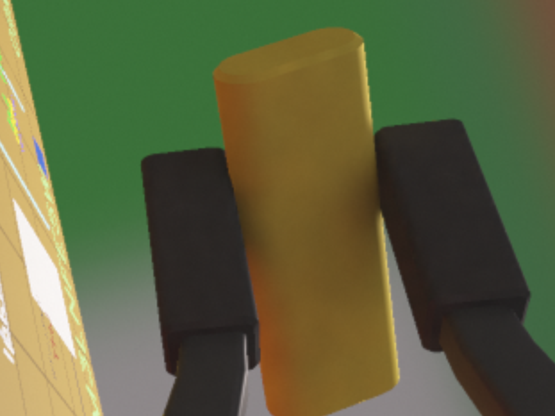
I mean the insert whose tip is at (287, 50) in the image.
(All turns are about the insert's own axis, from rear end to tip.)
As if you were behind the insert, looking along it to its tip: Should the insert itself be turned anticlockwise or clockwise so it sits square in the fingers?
anticlockwise
